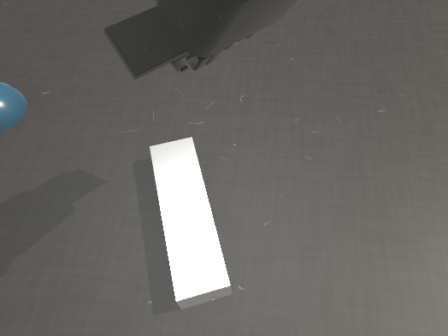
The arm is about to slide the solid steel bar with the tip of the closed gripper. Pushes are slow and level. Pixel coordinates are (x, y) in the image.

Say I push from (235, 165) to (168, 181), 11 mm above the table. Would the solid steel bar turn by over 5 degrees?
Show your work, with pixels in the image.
In the image, it goes mostly left.
The center of mass is at (187, 213).
The push's line passes above the center of mass.
Pushing left, above the center of mass, turns it counterclockwise.
Answer: Yes
